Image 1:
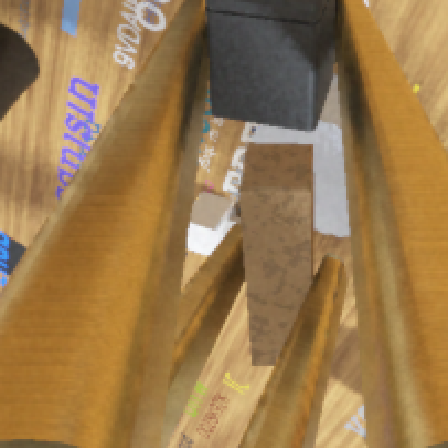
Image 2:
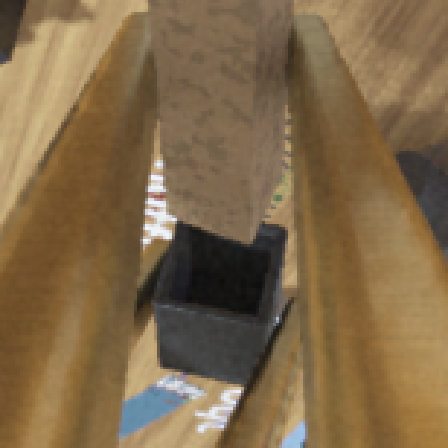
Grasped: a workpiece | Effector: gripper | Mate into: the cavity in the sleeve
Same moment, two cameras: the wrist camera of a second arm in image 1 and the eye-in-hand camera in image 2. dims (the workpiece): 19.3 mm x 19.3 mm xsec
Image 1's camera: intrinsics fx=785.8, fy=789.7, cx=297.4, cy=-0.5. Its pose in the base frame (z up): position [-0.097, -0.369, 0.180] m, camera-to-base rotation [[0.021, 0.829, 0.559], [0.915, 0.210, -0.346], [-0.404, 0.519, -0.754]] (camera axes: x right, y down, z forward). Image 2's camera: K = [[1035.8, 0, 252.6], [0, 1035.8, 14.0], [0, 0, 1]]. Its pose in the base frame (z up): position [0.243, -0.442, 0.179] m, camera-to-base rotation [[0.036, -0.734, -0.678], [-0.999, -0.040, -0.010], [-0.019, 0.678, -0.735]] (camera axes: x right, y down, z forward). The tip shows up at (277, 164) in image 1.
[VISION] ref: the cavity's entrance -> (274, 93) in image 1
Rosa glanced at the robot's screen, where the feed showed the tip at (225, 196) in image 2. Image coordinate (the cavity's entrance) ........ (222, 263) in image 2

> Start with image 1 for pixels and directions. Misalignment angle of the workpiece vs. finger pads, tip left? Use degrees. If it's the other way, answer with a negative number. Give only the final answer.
0

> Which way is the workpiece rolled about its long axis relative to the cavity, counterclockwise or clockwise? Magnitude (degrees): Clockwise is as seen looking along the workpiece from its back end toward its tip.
10° clockwise

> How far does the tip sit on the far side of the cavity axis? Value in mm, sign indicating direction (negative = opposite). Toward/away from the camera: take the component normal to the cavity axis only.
2

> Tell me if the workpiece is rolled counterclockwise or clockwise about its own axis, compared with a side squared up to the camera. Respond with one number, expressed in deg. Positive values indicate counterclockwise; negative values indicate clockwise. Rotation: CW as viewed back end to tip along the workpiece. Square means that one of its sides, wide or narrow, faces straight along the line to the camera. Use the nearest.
6

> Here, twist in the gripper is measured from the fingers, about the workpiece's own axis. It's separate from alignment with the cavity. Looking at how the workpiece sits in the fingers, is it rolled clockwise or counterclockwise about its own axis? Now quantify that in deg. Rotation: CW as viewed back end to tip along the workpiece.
22° clockwise

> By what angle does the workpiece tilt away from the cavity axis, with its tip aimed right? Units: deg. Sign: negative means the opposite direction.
-2
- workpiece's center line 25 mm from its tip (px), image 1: (280, 228)
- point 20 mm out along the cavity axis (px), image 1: (275, 153)
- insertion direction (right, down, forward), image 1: [0.01, -0.87, -0.49]
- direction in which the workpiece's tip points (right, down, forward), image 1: [-0.02, -0.86, -0.51]
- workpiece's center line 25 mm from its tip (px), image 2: (224, 125)
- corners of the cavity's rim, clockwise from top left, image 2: (189, 216), (275, 234), (257, 314), (167, 295)
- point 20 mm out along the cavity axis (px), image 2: (223, 218)
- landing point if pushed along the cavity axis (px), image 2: (223, 255)
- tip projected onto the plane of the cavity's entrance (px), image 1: (277, 88)
